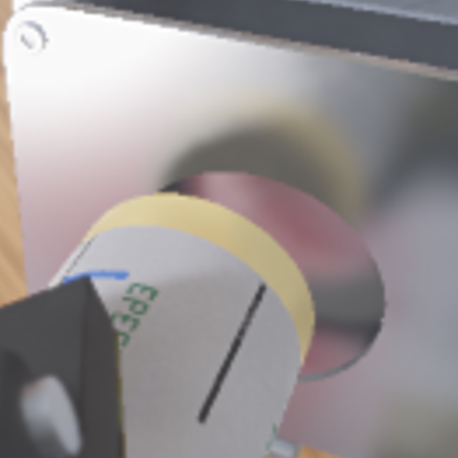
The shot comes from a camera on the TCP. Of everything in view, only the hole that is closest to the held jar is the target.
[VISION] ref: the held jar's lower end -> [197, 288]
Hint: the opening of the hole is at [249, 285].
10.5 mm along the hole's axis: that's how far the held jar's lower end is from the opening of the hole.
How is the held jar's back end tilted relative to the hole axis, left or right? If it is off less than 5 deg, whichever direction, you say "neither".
neither
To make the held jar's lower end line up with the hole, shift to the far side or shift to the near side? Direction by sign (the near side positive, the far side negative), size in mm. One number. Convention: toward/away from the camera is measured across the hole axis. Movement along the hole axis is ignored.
-4.4
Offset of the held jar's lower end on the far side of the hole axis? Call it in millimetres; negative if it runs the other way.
-4.4
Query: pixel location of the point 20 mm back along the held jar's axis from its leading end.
[145, 382]
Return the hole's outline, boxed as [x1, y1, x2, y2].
[128, 173, 385, 383]
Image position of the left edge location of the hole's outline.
[132, 224]
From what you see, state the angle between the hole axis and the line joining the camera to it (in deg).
43 deg
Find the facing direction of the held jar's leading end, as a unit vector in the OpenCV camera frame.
[0.41, -0.56, 0.72]
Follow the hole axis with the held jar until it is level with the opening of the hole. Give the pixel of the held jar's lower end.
[220, 247]
